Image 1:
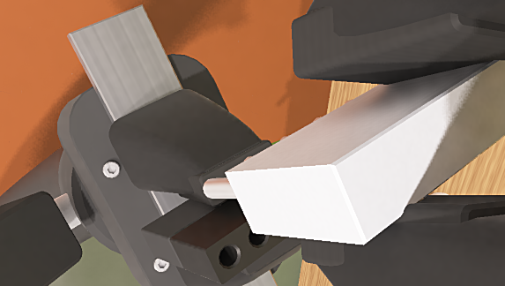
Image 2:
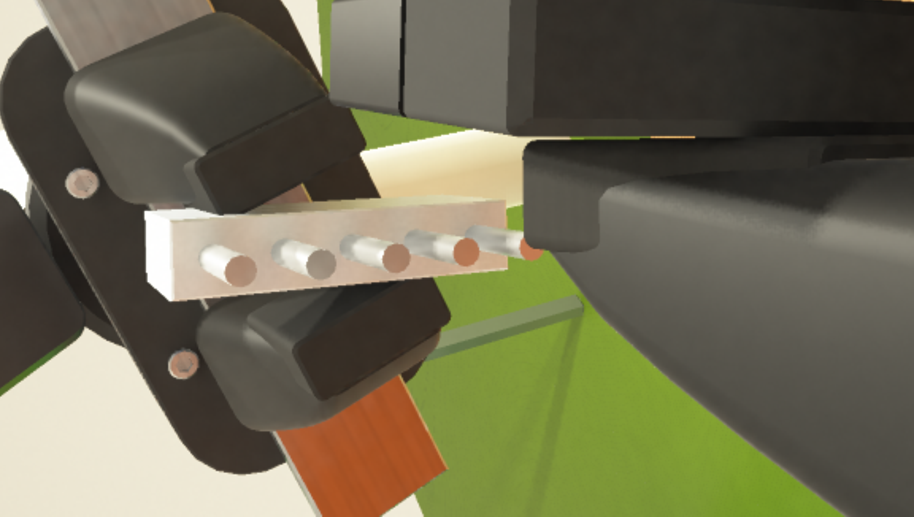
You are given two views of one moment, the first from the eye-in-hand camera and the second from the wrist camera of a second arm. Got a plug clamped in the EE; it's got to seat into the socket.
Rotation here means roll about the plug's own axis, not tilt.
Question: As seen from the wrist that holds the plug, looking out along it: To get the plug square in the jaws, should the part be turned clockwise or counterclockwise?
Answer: Clockwise
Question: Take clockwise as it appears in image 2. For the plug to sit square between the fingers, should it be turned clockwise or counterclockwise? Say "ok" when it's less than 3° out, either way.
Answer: Counterclockwise
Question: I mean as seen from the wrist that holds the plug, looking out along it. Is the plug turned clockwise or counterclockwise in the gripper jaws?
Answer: Counterclockwise
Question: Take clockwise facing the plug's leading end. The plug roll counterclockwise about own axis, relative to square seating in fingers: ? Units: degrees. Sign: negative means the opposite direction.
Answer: -25
